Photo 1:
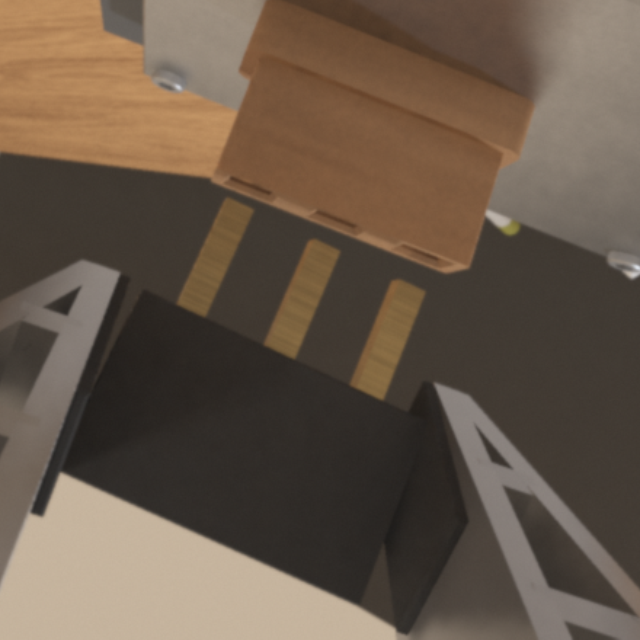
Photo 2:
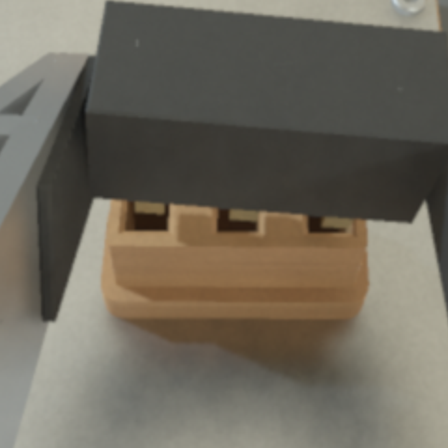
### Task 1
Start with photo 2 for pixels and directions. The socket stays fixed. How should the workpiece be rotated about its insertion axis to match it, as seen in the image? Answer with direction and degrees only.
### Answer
counterclockwise 2 degrees
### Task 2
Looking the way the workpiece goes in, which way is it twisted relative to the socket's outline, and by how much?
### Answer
Clockwise, 2°
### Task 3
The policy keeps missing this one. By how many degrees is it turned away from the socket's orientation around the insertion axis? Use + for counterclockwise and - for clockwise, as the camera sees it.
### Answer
-2°
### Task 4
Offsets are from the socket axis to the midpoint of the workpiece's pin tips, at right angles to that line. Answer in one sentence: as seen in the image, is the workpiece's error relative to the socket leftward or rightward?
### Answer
Its error is rightward.
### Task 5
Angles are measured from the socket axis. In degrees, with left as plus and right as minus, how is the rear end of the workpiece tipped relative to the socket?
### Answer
-4°
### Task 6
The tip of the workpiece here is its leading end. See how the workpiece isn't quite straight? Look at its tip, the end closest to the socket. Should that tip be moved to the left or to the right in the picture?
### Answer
Right
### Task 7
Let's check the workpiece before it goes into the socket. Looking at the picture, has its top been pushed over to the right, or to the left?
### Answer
Right
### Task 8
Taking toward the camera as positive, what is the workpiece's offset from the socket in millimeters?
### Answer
1.1 mm
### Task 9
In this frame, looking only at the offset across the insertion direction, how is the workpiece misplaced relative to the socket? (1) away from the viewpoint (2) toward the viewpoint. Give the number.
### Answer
2
